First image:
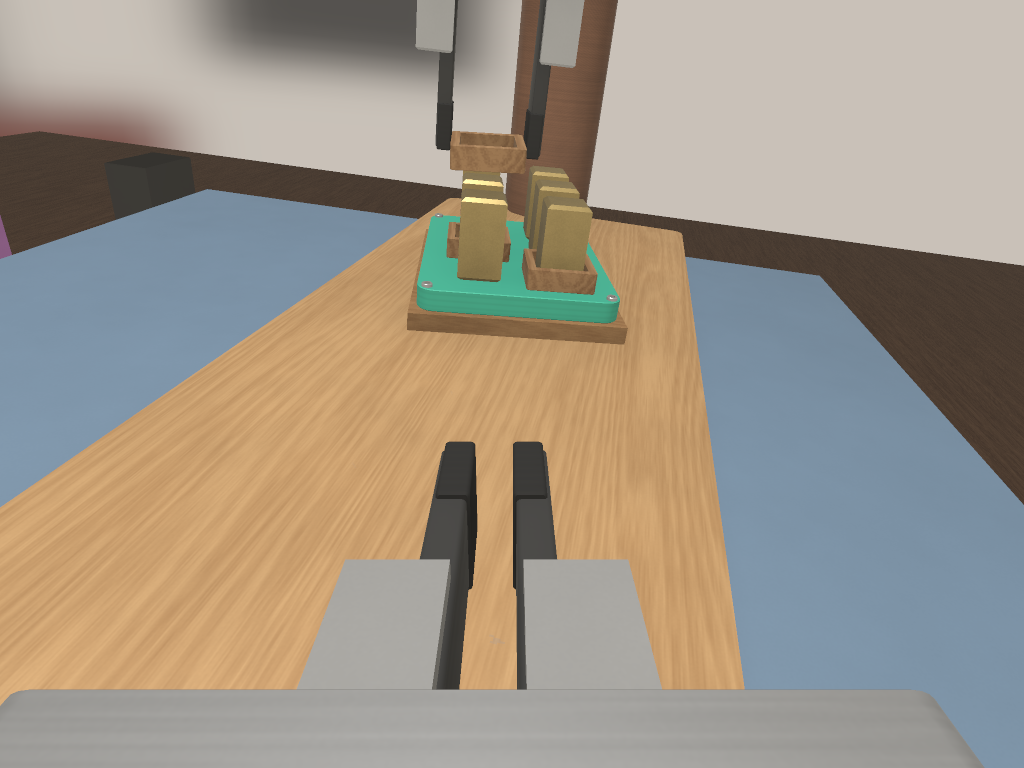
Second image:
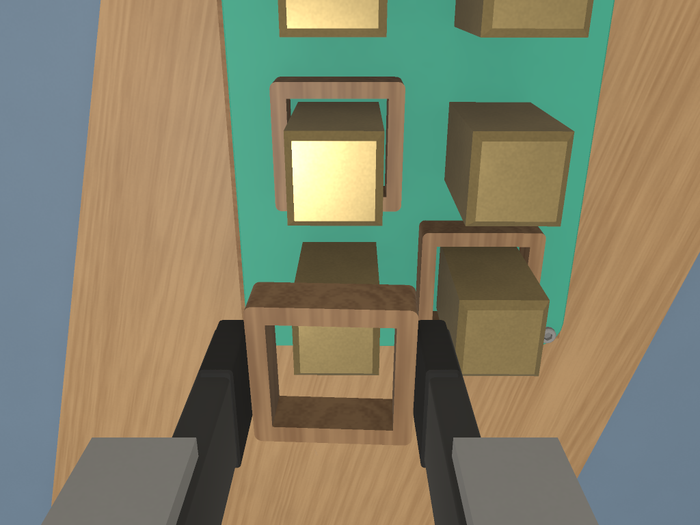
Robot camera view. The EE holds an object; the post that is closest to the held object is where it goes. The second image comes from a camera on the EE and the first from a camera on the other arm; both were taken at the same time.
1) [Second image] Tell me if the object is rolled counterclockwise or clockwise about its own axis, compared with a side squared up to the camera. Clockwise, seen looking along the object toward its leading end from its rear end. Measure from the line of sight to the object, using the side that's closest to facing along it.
counterclockwise

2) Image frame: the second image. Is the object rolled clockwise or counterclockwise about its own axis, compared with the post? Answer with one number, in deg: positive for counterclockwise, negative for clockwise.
0

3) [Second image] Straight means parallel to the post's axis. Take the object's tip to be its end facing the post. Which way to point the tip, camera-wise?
Away from the camera.

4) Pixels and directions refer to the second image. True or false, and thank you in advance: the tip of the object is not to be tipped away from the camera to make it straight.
False

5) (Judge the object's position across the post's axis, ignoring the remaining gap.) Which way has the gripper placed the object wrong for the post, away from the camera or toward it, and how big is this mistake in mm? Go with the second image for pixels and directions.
Toward the camera, 6.6 mm.

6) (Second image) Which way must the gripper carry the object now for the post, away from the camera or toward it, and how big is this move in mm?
Away from the camera, 6.6 mm.
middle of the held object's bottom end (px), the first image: [487, 163]
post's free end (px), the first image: [484, 194]
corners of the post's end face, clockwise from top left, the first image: [465, 188], [502, 191], [504, 200], [465, 196]
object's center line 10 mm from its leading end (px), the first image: [487, 143]
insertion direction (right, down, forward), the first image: [-0.10, 0.87, 0.48]
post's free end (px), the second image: [335, 342]
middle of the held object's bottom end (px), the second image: [334, 350]
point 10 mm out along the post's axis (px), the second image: [334, 362]
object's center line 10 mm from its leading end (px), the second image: [332, 375]
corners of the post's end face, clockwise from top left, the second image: [297, 309], [373, 309], [372, 373], [300, 373]
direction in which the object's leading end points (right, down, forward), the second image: [0.05, -0.45, 0.89]
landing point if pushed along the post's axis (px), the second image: [336, 321]
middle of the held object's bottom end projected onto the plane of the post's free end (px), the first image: [484, 191]
